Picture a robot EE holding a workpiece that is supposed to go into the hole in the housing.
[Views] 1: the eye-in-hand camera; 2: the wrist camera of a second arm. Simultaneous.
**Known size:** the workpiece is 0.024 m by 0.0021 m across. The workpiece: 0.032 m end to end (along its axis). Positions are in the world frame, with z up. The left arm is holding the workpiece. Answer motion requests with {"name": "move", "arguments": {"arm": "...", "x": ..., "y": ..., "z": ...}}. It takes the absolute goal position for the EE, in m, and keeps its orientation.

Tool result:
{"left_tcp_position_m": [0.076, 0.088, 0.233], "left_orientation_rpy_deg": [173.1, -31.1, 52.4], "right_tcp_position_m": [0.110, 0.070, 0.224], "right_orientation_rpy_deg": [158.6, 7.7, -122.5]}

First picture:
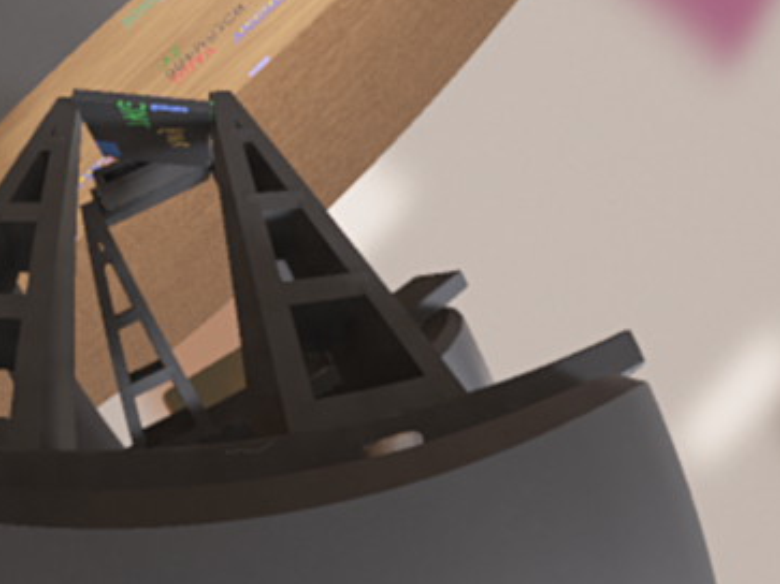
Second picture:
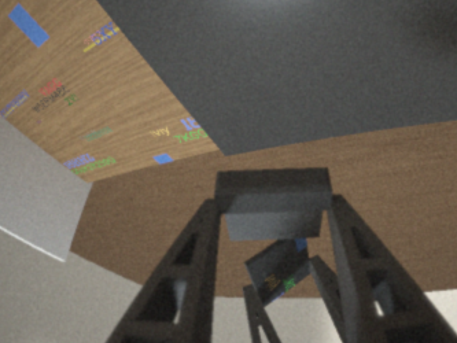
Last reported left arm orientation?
[173.1, -31.1, 52.4]
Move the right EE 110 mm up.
{"name": "move", "arguments": {"arm": "right", "x": 0.110, "y": 0.070, "z": 0.334}}
